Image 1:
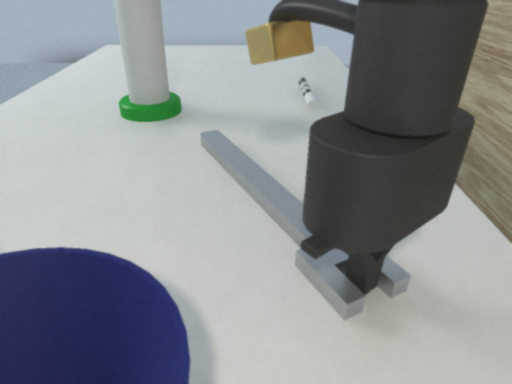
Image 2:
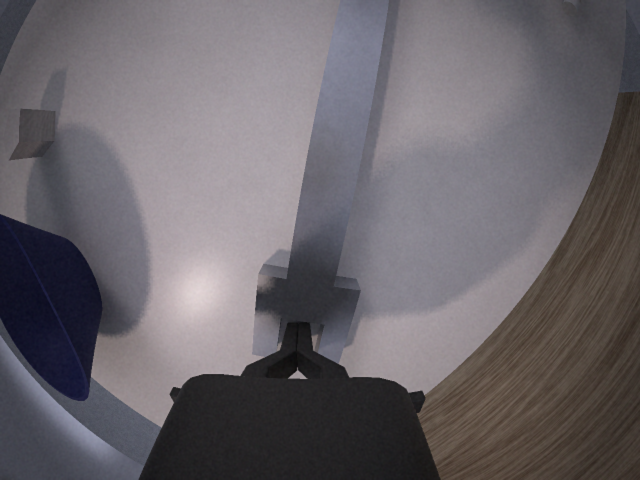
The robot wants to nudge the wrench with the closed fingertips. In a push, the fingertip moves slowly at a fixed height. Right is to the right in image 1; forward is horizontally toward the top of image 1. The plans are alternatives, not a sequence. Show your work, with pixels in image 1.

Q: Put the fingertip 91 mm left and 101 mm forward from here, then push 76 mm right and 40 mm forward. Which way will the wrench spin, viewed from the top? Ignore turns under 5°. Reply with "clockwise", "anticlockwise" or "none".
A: Center of mass: (274, 198)
Path: (235, 201) to (312, 180)
Looking along the push, its line passes 14 mm left of the center of mass.
Pushing on the left turns it clockwise.
Answer: clockwise

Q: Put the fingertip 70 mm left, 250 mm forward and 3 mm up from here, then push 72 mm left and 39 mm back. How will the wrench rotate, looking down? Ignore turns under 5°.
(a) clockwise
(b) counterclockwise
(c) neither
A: Center of mass: (274, 198)
Path: (257, 134) to (194, 147)
Looking along the push, its line passes 135 mm right of the center of mass.
Pushing on the right turns it counterclockwise.
Answer: b

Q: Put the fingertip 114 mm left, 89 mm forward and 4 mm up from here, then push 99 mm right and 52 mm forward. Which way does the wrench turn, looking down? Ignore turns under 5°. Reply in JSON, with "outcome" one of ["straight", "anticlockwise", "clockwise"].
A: Center of mass: (274, 198)
Path: (208, 205) to (312, 177)
Looking along the push, its line passes 14 mm left of the center of mass.
Pushing on the left turns it clockwise.
Answer: {"outcome": "clockwise"}

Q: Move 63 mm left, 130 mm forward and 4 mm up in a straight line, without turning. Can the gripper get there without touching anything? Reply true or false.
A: Path of the gripper's tip: (361, 283) to (264, 182)
Height above the table: 5 mm to 9 mm
After 7 mm, a finger hits the wrench at (354, 243).
Answer: false

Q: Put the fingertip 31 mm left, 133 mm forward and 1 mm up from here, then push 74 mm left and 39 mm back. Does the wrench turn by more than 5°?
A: Center of mass: (274, 198)
Path: (296, 184) to (218, 205)
Looking along the push, its line passes 14 mm right of the center of mass.
Pushing on the right turns it counterclockwise.
Answer: Yes

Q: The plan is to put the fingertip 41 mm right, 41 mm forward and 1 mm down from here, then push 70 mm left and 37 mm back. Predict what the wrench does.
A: Center of mass: (274, 198)
Path: (400, 246) to (316, 280)
Looking along the push, its line passes 101 mm left of the center of mass.
Pushing on the left turns it clockwise.
Answer: It slides, and turns clockwise by about 20° (seen from above).
